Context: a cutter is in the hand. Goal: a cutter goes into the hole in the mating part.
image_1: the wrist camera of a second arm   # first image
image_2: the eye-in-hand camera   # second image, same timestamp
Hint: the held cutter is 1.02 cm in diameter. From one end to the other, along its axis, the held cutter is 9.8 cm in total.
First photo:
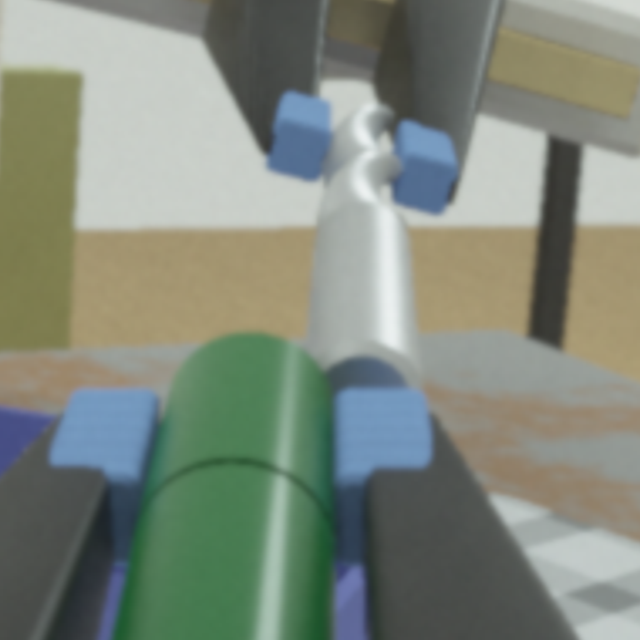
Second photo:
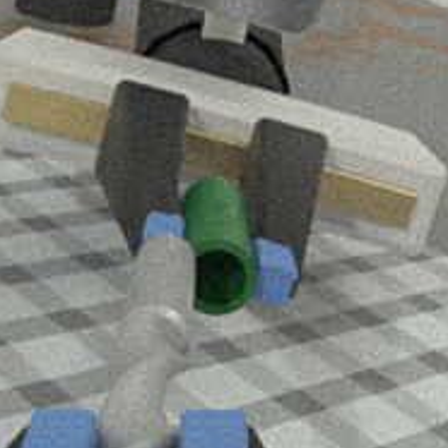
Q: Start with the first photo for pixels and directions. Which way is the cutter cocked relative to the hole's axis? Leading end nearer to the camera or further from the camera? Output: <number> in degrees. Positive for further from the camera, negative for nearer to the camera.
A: 1
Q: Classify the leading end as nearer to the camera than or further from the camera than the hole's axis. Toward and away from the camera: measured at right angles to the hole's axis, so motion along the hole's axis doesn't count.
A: Nearer
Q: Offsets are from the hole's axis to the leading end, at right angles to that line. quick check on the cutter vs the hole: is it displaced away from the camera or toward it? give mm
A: toward the camera, 1.1 mm
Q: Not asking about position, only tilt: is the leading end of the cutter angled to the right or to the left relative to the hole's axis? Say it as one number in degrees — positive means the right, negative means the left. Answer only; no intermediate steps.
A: -1
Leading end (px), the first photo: (362, 400)
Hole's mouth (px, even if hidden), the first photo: (250, 410)
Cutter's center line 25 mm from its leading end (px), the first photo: (362, 302)
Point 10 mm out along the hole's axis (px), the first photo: (255, 367)
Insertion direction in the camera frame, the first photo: [0.00, 0.34, -0.94]
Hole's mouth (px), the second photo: (216, 278)
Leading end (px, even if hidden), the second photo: (166, 260)
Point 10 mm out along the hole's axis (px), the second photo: (217, 294)
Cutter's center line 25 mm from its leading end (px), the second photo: (160, 302)
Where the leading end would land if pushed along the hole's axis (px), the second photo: (166, 260)
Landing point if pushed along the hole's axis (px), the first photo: (362, 401)
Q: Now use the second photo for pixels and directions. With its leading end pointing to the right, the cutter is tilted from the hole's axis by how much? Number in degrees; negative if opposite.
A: 1
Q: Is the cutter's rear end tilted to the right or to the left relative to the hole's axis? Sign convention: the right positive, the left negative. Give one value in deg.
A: -1
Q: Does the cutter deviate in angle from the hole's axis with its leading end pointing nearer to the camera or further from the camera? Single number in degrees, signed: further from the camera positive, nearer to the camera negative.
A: 1
